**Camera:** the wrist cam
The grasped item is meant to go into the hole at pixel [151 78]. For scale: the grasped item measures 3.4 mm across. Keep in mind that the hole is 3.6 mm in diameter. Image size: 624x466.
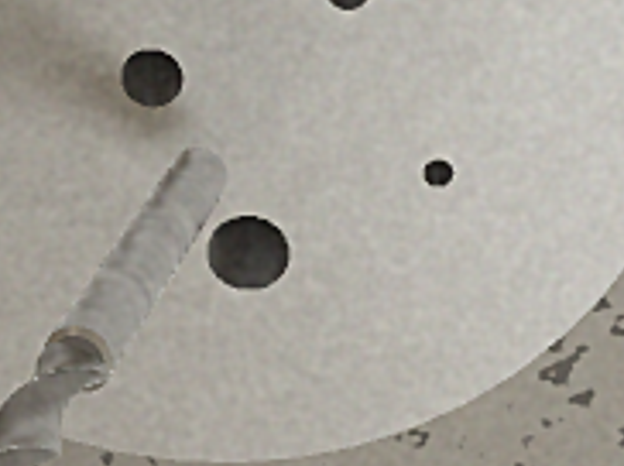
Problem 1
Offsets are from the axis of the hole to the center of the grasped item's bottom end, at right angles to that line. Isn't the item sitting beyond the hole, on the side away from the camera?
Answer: Yes
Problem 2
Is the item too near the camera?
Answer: No
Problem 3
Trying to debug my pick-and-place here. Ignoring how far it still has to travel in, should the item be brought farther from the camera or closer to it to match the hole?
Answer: Closer
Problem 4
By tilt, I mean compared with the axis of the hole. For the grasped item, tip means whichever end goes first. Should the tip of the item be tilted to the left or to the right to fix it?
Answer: The tip should be tilted to the left.
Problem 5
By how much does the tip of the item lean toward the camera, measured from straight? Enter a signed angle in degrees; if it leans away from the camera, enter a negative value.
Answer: -5.2°
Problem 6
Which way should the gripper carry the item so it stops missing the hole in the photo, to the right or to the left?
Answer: It should carry it to the left.
